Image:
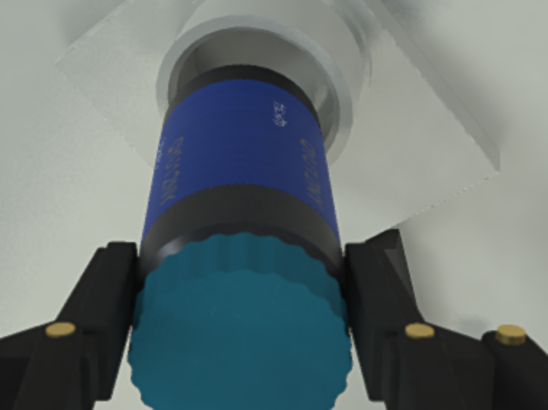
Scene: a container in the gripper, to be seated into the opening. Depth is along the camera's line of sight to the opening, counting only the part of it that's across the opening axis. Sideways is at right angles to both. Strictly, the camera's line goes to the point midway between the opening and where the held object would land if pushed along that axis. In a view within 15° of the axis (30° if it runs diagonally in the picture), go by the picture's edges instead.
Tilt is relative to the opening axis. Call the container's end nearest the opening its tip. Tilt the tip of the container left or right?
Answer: Right
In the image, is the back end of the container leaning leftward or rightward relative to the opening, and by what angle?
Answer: Rightward, 10.5°
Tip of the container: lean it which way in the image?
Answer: Right
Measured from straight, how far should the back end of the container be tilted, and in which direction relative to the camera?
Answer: 10.4°, away from the camera
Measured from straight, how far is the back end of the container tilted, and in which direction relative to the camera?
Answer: 10.4°, toward the camera
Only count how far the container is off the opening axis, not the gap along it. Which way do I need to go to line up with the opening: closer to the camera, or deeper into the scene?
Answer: Closer to the camera.
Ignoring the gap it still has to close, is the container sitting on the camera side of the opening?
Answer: No
